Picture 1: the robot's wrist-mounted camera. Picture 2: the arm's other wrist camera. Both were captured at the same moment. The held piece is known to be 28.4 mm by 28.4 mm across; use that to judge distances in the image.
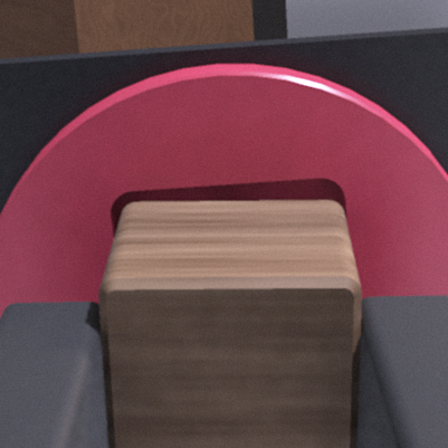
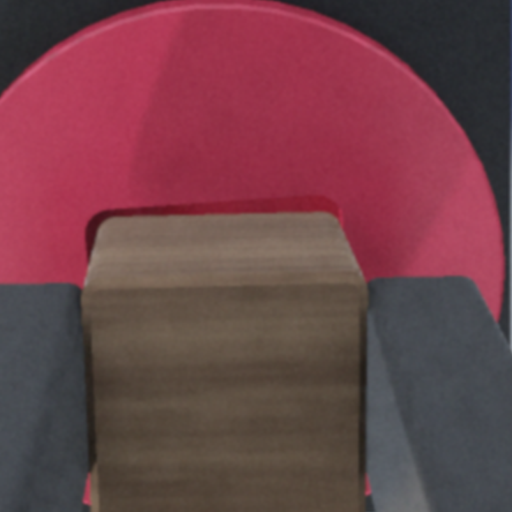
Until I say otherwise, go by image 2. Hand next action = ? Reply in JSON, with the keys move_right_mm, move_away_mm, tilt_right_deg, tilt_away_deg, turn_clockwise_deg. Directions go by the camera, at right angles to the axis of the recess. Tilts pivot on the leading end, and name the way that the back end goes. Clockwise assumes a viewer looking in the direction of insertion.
{"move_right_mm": 0.0, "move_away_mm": 0.0, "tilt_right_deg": -1, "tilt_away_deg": 4, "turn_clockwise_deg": -3}
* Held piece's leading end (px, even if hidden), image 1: [234, 298]
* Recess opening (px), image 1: [234, 294]
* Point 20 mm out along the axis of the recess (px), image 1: [236, 362]
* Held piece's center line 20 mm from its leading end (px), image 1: [232, 378]
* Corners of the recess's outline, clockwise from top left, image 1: [107, 192], [344, 176], [353, 390], [130, 405]
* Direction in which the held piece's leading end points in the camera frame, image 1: [0.01, -0.36, 0.93]
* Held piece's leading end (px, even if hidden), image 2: [221, 326]
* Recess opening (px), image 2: [220, 321]
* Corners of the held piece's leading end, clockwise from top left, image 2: [106, 222], [331, 217], [331, 425], [114, 431]
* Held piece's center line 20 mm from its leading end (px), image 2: [226, 396]
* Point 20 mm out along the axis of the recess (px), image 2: [221, 402]
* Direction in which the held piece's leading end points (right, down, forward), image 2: [-0.03, -0.21, 0.98]
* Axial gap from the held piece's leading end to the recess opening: 1.4 mm
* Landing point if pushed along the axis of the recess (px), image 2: [221, 321]
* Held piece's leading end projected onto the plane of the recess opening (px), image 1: [234, 294]

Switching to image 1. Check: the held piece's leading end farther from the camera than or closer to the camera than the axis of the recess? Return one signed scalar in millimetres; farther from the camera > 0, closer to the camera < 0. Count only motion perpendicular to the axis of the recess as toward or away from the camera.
0.0
